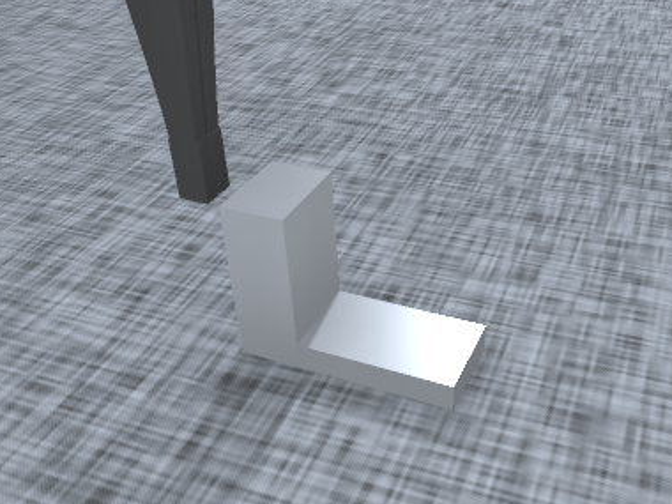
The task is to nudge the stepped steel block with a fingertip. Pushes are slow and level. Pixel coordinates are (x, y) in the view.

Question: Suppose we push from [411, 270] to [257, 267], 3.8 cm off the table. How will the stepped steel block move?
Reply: It slides, and turns clockwise by about 20° (seen from above).
